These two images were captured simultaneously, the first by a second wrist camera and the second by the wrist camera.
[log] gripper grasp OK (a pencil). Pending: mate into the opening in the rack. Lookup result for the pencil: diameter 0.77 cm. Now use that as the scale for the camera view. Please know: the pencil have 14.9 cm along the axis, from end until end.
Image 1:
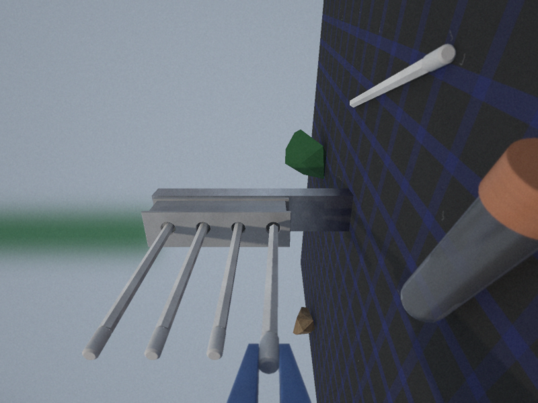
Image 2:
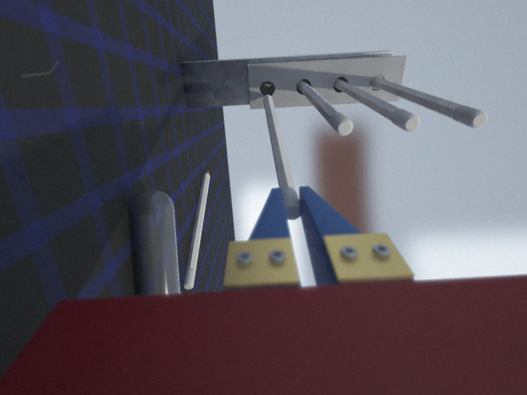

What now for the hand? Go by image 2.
Swing the pencil's back end 2 degrees left and 9 degrees up in the image, pivoting on its leading end. Move the pencil 4 mm up in the image. Then slide it straight in.
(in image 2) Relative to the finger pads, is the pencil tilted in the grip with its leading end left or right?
Left
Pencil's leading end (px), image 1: (273, 224)
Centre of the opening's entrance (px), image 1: (273, 228)
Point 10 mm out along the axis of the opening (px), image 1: (273, 234)
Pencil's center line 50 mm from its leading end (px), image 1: (273, 249)
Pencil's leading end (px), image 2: (266, 94)
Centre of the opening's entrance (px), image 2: (267, 89)
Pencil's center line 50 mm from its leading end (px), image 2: (271, 119)
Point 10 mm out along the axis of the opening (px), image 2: (267, 91)
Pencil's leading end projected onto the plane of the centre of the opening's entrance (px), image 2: (266, 94)
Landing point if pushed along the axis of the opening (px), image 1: (273, 224)
